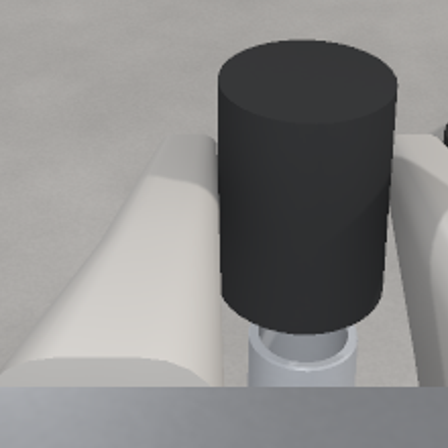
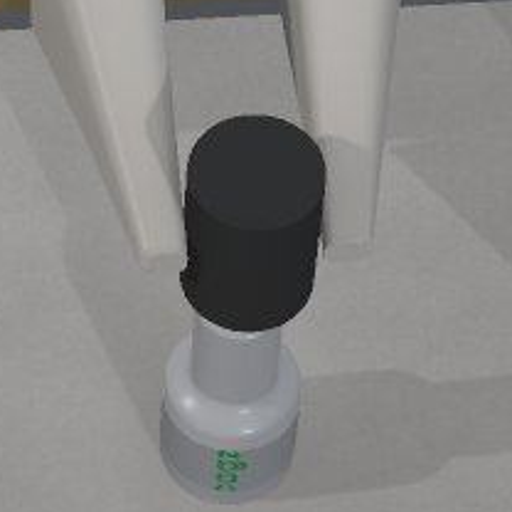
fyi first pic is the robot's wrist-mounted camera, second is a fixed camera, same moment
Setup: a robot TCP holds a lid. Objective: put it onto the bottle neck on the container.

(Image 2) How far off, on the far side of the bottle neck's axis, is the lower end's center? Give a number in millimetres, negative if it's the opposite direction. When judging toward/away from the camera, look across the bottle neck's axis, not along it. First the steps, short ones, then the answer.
Image 2: lower end at (246, 276), bottle neck at (239, 300)
Image 1: lower end at (299, 282), bottle neck at (303, 332)
Let g be the gap along the axis, d the offset away from image 2's camera, and s the offset to the right in image 2
s ≈ 0.6 mm
In image 2 it looks 3.4 mm out along the axis: 0.53 g + 0.85 d = 3.4
In image 1 it looks 5.3 mm out along the axis: 0.77 g - 0.63 d + 0.05 s = 5.3
Solving: g = 6.7 mm, d = -0.2 mm
Answer: -0.2
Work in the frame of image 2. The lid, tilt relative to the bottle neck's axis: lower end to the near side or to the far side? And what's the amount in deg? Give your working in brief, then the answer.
Lower end at (246, 276)
20 mm back along its center line: (254, 195)
If it were straight, that would be at (254, 195)
The difference has a component of 0.3 px to the near side
At about 6.26 px/mm, that's 0.3 / 6.26 = 0.0 mm
Its tail end leans asin(0.0 / 20) = 0° that way
Answer: 0 deg
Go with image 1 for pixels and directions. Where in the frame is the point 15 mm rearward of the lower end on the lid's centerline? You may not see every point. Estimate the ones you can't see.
(304, 168)
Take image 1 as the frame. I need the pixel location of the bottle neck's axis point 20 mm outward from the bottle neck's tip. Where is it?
(309, 183)
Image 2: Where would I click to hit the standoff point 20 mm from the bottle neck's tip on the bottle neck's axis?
(247, 221)
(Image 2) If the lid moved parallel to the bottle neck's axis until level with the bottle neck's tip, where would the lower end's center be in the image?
(244, 302)
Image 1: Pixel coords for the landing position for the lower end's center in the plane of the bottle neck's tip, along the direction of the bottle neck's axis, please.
(297, 330)
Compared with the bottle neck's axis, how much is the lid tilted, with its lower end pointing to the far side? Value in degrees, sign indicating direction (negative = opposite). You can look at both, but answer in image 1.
0
